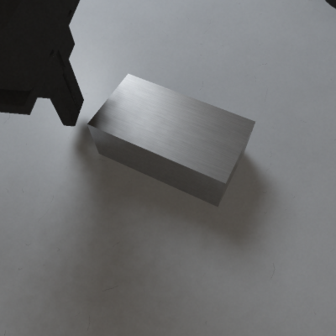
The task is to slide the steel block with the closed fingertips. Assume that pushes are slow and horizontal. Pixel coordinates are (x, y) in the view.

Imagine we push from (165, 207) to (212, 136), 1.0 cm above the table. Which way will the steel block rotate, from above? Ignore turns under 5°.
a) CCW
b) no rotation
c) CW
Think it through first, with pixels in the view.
In the view, it goes mostly up.
The center of mass is at (172, 138). Projected to the push's height, it's at (172, 144).
The push's line passes right of the center of mass.
Pushing up, right of the center of mass, turns it counterclockwise.
Answer: a
